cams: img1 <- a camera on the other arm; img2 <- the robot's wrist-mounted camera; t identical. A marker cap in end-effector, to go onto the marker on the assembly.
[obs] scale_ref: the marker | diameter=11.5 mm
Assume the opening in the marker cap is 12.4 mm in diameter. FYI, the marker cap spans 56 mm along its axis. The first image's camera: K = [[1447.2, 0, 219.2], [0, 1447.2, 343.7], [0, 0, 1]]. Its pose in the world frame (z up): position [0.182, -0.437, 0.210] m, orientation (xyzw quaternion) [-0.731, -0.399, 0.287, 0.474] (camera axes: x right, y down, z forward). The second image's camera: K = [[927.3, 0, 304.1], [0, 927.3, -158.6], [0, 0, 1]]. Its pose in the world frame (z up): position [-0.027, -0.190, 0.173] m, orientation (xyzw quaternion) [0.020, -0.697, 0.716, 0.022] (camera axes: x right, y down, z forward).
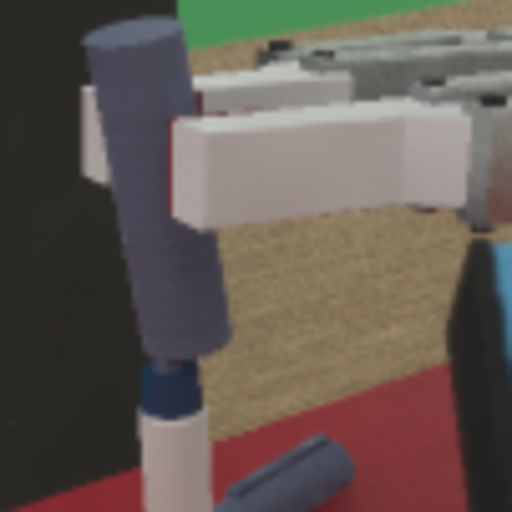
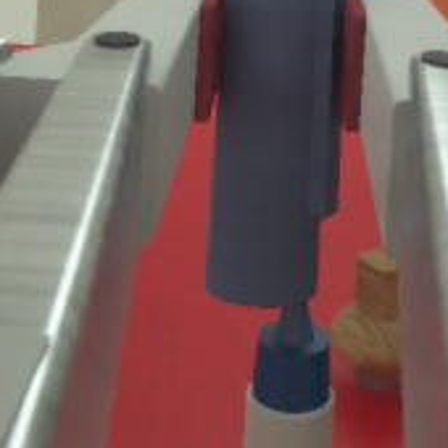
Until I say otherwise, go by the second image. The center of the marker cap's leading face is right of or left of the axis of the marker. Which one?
left

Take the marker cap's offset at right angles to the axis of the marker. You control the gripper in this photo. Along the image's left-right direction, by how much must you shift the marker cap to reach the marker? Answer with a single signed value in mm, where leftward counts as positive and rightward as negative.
-5.1 mm
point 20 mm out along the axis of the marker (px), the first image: (162, 237)
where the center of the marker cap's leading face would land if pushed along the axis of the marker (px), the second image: (260, 302)
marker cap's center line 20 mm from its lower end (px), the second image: (269, 143)
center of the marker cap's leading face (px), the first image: (188, 340)

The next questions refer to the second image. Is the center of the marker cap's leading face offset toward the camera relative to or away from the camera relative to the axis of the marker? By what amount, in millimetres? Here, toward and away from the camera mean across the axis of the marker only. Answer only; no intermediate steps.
1.1 mm toward
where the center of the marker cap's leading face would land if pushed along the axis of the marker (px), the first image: (188, 350)
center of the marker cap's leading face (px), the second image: (261, 288)
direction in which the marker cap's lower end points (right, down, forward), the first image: [0.15, 0.88, 0.44]
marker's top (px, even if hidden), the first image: (169, 342)
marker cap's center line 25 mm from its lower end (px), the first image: (165, 209)
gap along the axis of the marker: 1.8 mm
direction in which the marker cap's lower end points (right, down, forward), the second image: [-0.05, 0.99, -0.15]

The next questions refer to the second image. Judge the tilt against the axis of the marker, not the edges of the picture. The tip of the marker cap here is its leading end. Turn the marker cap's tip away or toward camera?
away
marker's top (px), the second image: (296, 300)
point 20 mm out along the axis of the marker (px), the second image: (304, 160)
